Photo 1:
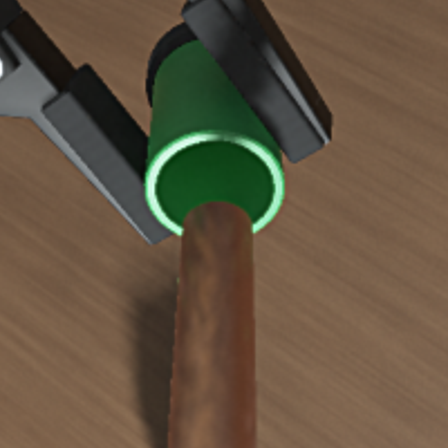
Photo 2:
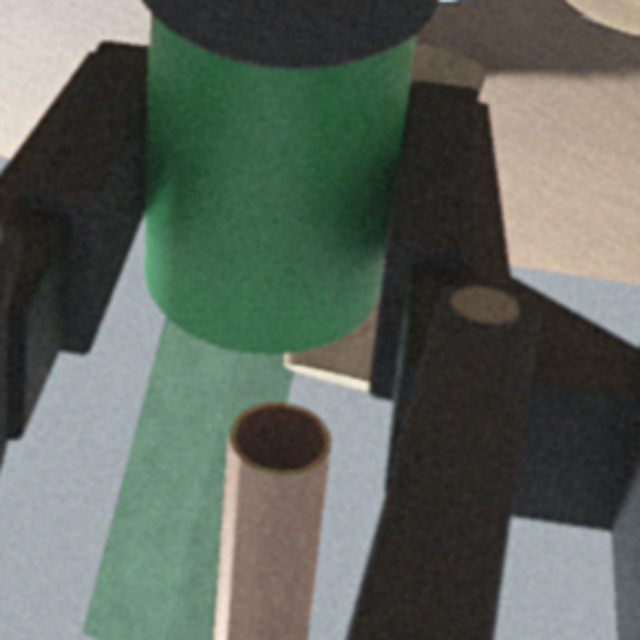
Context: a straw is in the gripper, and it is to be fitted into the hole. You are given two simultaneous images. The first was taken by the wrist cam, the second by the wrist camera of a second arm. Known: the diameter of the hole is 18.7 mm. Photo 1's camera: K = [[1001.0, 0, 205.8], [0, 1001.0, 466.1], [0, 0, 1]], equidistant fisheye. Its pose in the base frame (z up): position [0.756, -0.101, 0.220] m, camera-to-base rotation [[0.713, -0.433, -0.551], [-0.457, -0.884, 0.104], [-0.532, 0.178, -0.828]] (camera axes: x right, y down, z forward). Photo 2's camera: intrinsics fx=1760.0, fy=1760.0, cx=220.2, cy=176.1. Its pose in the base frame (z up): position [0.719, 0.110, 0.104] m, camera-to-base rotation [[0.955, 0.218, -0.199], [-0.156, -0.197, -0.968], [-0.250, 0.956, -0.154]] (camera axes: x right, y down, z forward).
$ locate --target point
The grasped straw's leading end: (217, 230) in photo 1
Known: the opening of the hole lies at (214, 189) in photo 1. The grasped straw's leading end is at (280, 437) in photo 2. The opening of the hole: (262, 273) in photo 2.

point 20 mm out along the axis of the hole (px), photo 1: (215, 273)
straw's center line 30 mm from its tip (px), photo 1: (213, 382)
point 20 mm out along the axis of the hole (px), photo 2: (250, 423)
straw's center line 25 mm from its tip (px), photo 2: (264, 608)
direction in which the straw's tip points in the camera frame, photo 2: [0.05, -0.80, -0.60]
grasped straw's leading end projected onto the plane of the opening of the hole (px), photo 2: (293, 308)
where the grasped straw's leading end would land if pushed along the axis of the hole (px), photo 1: (216, 162)
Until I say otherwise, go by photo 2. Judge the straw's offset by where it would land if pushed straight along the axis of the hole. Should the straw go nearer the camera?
No
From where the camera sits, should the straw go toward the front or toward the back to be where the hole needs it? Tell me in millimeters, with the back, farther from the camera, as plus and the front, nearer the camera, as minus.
+4.3 mm
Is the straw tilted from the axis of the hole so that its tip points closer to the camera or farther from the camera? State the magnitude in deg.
farther, 2.2°
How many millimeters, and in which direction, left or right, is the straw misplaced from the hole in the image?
3.1 mm, right
